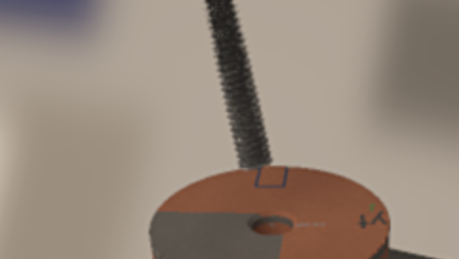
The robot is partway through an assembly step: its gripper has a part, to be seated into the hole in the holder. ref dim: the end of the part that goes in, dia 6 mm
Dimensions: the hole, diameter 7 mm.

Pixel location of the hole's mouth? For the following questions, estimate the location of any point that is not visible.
(272,222)
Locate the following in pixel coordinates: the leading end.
(256,165)
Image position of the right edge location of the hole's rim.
(293,221)
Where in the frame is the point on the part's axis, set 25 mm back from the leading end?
(222,14)
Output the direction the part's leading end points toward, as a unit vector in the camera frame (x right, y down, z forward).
[0.22, 0.94, 0.28]
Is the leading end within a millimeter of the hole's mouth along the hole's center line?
No
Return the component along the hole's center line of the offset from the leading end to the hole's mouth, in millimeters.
10 mm
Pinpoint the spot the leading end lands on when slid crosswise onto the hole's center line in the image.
(270,171)
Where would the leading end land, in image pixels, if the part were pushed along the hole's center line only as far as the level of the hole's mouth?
(258,215)
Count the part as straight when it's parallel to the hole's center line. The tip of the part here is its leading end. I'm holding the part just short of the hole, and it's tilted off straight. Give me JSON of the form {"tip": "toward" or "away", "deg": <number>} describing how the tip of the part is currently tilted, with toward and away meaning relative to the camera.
{"tip": "toward", "deg": 10}
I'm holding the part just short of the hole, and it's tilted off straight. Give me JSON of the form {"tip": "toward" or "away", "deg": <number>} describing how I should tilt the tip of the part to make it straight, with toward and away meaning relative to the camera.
{"tip": "away", "deg": 10}
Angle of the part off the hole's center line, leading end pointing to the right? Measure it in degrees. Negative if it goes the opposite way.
+9
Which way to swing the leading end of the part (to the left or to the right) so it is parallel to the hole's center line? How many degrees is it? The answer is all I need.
Left, 9 degrees
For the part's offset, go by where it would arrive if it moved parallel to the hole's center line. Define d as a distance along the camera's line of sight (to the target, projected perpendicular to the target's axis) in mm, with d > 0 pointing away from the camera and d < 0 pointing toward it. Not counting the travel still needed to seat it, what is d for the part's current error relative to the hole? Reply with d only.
2
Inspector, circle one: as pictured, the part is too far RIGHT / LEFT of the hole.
Left
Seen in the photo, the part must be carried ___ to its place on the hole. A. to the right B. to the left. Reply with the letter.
A
